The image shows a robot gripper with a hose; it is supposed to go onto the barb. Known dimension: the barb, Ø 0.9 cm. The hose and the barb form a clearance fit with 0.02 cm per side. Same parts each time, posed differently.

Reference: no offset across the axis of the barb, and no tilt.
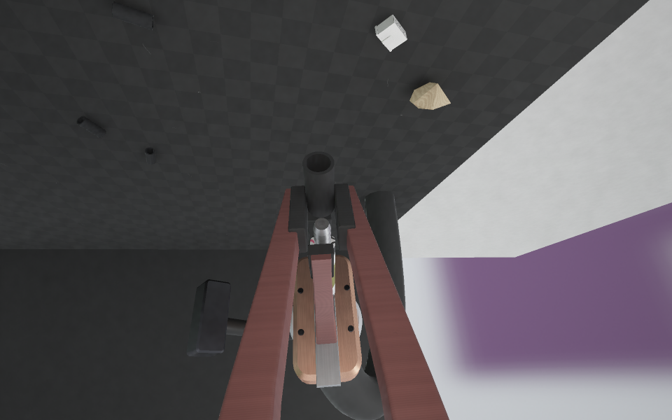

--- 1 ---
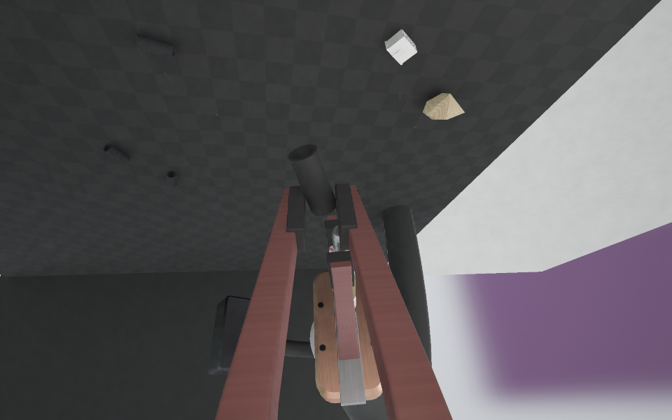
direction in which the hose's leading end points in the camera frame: [0.28, 0.75, 0.60]

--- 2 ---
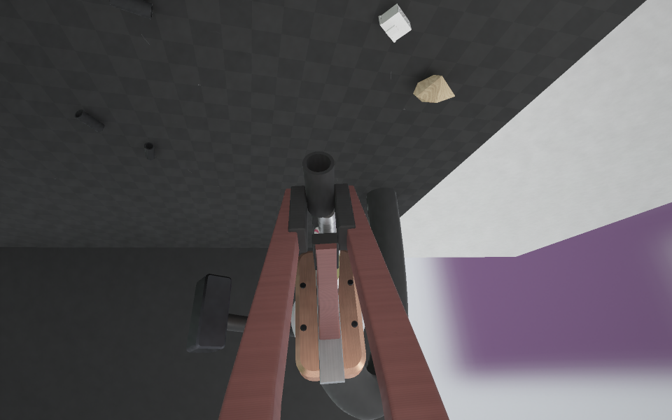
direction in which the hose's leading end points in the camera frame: [-0.01, 0.57, 0.82]

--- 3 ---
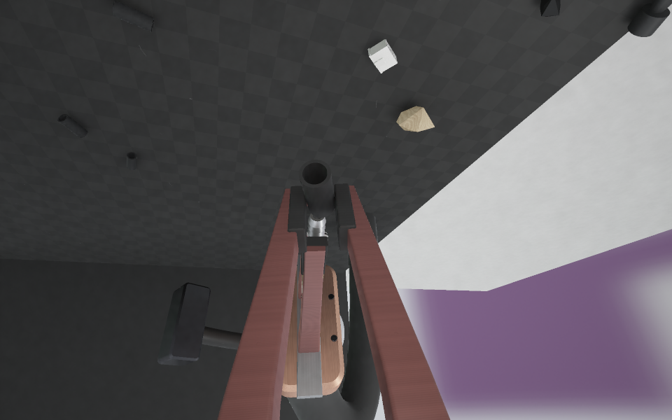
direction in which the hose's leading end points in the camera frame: [0.05, 0.41, 0.91]

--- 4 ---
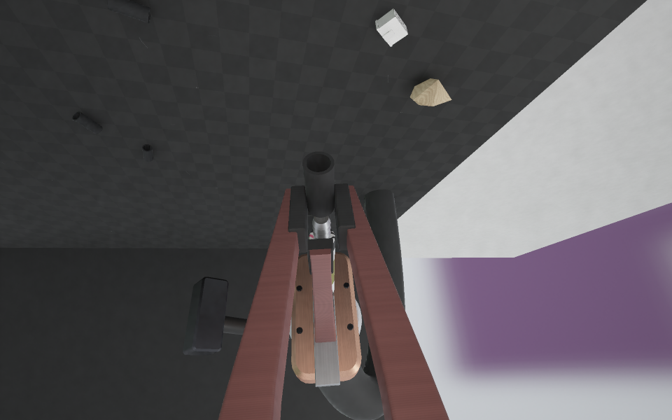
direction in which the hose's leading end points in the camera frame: [-0.01, 0.57, 0.82]

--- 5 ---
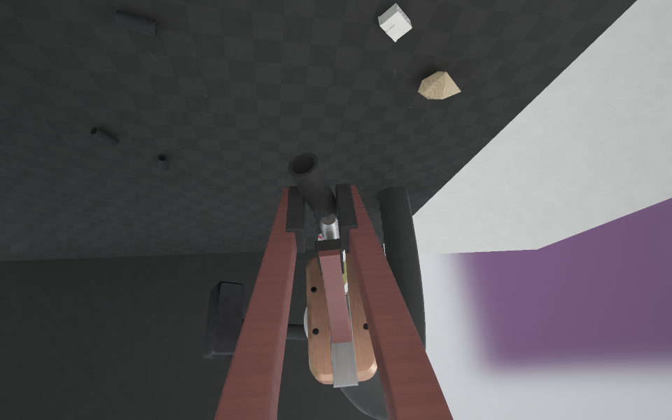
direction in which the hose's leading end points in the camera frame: [0.26, 0.55, 0.79]

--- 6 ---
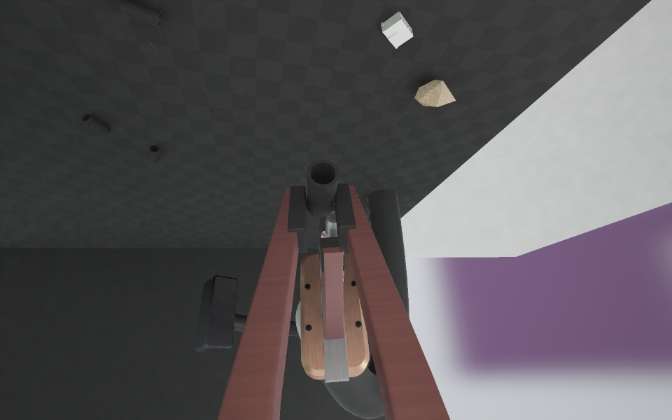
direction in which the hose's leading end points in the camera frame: [-0.09, 0.41, 0.91]

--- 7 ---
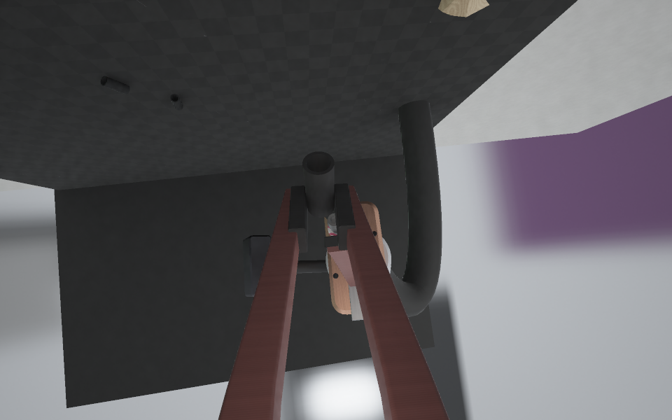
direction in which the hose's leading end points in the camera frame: [-0.01, 0.57, 0.82]
